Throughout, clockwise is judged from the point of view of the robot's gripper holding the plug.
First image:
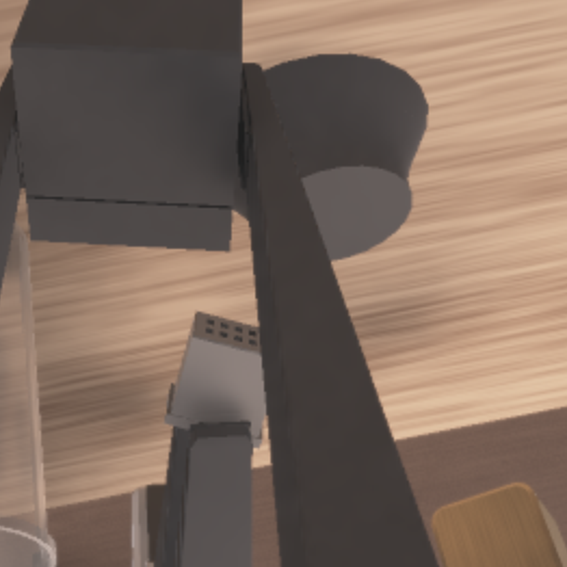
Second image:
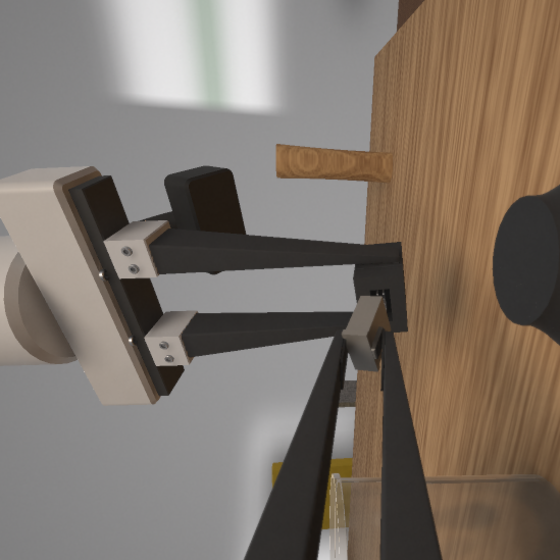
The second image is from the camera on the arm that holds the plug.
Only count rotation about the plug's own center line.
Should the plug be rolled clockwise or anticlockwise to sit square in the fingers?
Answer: Clockwise
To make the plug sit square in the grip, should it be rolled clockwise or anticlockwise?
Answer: Clockwise
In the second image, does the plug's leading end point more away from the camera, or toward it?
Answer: Away
